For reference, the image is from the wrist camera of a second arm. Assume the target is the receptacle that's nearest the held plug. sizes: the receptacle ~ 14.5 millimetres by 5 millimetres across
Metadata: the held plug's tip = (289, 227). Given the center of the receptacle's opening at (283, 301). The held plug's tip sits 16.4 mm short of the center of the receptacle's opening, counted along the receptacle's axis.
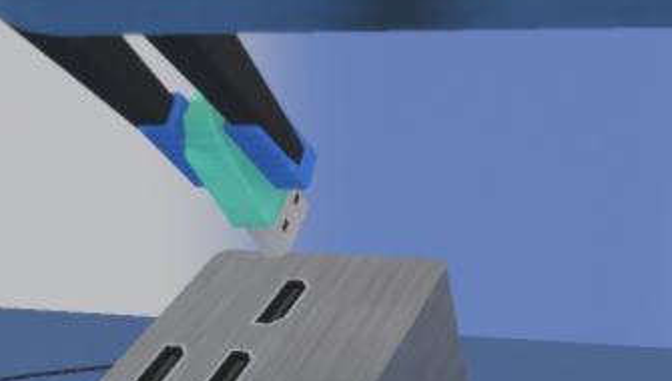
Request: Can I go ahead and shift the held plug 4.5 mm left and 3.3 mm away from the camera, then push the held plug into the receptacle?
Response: No. Swing the held plug's rear end 13 deg right and 15 deg away from the camera, pivoting on its leading end. Then make that move, and push it straight in.
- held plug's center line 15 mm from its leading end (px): (253, 170)
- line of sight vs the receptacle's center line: 59 deg
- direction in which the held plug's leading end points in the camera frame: [0.29, 0.60, 0.74]
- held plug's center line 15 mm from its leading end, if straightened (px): (269, 152)
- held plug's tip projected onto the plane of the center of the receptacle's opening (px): (309, 304)
